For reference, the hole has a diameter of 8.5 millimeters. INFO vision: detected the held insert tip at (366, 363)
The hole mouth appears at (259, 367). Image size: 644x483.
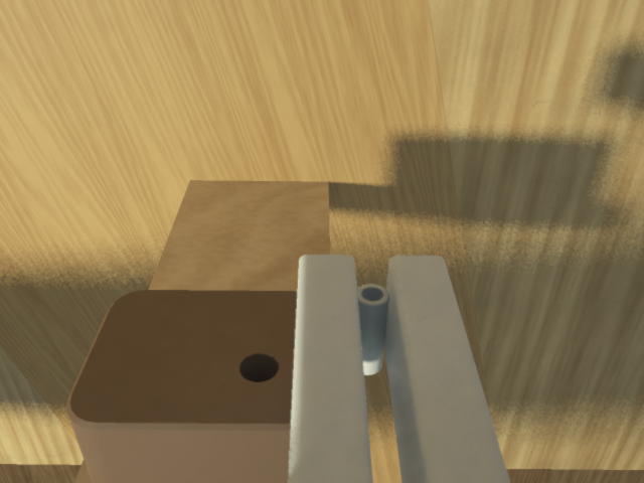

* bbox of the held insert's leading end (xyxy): [350, 351, 382, 375]
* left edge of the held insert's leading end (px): (350, 363)
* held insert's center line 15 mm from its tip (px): (371, 306)
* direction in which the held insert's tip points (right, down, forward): [-0.02, 0.82, 0.57]
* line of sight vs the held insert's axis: 43.9°
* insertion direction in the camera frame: [-0.01, 0.82, 0.57]
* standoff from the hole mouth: 0.0067 m
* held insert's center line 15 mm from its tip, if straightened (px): (371, 306)
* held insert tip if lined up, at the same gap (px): (257, 344)
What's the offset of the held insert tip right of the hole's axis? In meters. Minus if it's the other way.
0.0223
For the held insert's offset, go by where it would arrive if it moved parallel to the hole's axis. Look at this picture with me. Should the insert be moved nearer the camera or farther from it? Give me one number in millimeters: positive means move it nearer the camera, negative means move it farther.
-5.3 mm
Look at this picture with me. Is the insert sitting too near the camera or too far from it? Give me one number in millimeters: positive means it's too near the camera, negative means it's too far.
+5.3 mm
